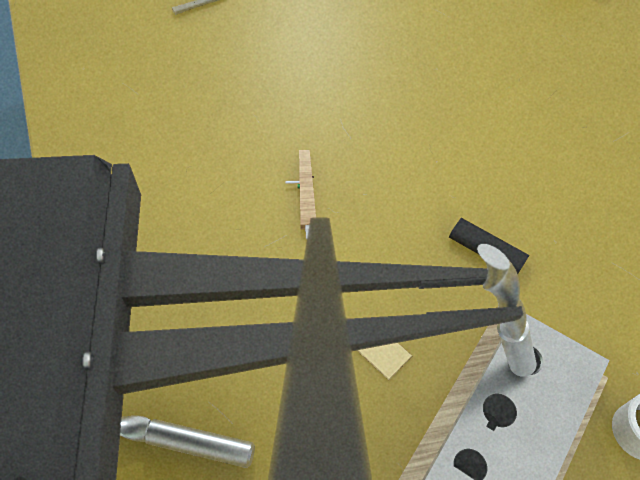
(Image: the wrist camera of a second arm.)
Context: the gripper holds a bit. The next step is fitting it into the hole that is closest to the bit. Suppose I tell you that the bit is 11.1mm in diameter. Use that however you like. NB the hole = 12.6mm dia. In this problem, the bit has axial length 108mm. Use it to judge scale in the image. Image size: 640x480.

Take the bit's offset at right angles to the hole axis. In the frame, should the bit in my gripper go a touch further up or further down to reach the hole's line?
up
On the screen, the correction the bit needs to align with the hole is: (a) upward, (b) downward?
(a) upward
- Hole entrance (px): (526, 359)
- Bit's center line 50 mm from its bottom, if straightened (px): (563, 314)
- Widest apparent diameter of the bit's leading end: 22 px
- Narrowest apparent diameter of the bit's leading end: 20 px
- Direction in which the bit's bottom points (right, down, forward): [0.35, 0.45, 0.82]
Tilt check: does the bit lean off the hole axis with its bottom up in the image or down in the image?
Up
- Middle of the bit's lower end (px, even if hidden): (522, 364)
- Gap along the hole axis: 3.7 mm
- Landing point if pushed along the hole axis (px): (520, 367)
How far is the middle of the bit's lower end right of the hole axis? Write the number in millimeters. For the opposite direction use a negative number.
-3.4
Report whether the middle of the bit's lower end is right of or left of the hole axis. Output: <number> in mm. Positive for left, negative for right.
3.4
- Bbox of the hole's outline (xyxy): [512, 345, 541, 373]
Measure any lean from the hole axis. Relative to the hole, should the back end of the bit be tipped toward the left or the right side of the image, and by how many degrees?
Toward the right side, 20.8 degrees
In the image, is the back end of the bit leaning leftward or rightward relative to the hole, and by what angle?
Leftward, 20.8°
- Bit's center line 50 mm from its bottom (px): (512, 325)
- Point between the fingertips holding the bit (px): (515, 294)
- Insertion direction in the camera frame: [-0.01, 0.53, 0.85]
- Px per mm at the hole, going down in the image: 2.2
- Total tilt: 21.1°
